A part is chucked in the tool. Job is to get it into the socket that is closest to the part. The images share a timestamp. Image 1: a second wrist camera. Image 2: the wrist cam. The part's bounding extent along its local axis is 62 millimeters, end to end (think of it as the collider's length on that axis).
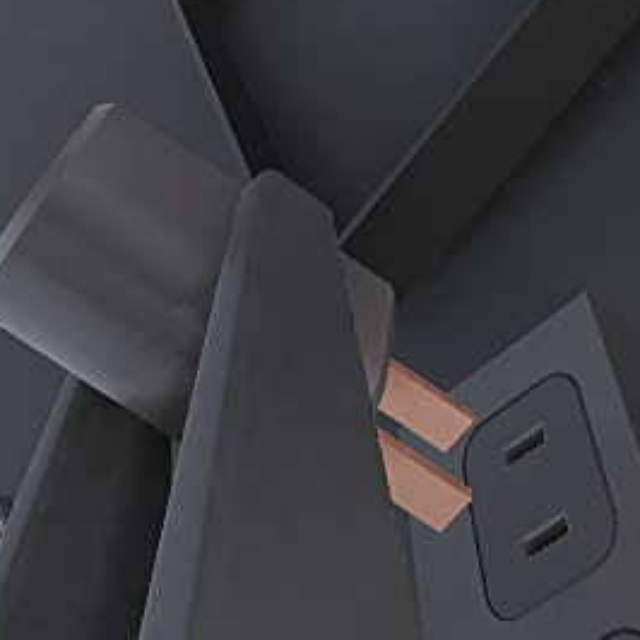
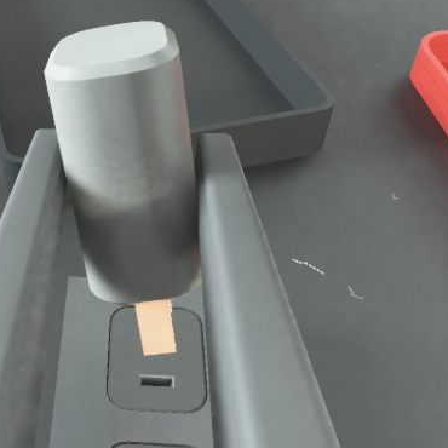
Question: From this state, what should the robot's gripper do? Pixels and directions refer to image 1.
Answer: Swing the part's back end 3 deg down in the image and 19 deg toward the camera, pivoting on its tip. Roll it 3 deg clockwise, as seen from its back end. Move the part 2.6 mm up in the image and 2.7 mm away from the camera. Then guide it straight in.
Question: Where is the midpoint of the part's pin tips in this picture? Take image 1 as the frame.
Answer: [460, 471]
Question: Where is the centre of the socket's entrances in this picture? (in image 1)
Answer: [533, 489]
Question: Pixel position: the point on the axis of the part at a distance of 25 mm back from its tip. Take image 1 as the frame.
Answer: [289, 359]
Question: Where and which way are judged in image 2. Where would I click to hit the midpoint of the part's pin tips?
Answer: [158, 331]
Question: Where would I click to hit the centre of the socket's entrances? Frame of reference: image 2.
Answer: [156, 355]
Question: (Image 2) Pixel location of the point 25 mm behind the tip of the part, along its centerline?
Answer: [141, 227]
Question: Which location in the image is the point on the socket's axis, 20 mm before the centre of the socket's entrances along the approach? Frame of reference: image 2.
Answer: [160, 300]
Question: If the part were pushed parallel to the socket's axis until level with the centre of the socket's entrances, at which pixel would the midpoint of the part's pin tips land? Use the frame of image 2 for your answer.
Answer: [155, 370]
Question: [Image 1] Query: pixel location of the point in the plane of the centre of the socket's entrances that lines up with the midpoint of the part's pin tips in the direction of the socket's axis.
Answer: [538, 517]
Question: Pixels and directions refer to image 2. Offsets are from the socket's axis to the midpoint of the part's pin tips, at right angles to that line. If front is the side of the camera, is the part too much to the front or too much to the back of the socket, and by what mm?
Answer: Too much to the front, 3.7 mm.
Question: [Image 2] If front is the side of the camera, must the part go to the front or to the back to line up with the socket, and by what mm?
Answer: To the back, 3.7 mm.
